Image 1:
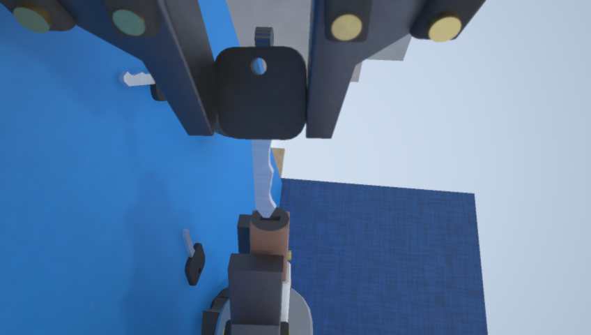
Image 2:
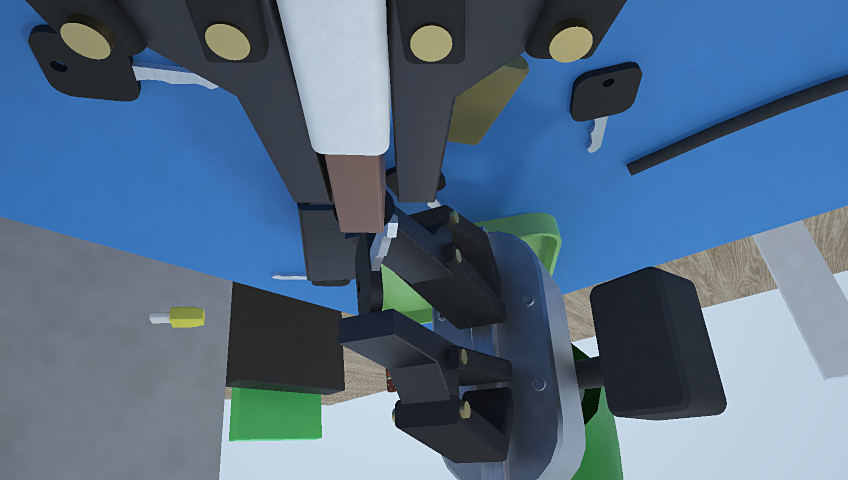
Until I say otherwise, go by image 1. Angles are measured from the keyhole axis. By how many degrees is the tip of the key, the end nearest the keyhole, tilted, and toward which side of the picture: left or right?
3° to the right
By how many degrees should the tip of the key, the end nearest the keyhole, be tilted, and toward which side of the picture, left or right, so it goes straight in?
3° to the left
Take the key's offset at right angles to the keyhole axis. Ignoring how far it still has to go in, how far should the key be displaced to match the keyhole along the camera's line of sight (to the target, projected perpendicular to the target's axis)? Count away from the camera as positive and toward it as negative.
+5.6 mm
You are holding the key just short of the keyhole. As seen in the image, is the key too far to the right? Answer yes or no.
No
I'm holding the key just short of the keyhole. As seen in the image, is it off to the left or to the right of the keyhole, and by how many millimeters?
To the left, 1.0 mm
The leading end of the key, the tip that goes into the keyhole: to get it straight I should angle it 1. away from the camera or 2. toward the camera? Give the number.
1
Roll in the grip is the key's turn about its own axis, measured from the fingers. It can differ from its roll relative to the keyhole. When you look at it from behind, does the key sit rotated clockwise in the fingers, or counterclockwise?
clockwise
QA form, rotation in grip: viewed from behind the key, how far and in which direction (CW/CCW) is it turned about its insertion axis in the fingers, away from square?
7° CW
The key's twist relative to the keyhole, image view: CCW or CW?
CW
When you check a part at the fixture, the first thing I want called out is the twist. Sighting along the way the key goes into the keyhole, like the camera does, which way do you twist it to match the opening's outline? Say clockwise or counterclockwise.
counterclockwise
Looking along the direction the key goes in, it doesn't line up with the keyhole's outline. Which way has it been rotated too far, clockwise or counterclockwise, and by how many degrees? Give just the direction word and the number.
clockwise 8
